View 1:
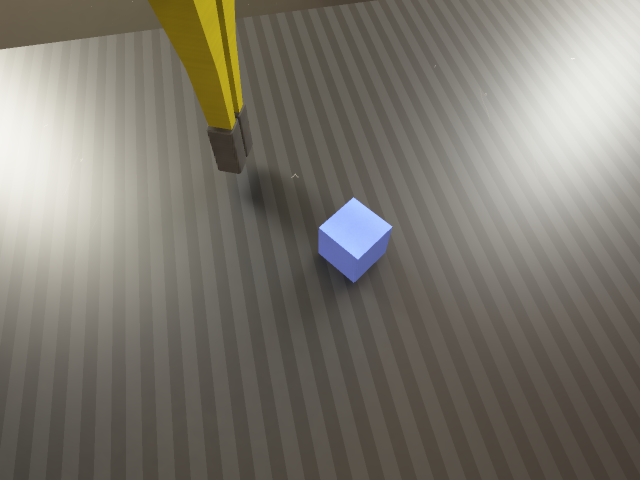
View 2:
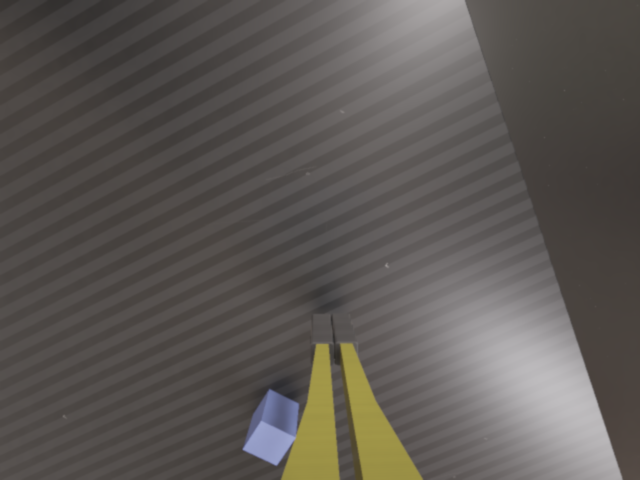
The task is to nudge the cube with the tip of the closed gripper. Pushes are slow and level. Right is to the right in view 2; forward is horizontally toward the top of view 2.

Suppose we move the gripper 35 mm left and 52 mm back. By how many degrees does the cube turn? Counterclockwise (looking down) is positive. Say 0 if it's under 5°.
32

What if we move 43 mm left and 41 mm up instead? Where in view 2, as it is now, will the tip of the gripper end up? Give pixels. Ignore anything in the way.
(215, 383)

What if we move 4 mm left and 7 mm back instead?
(323, 335)
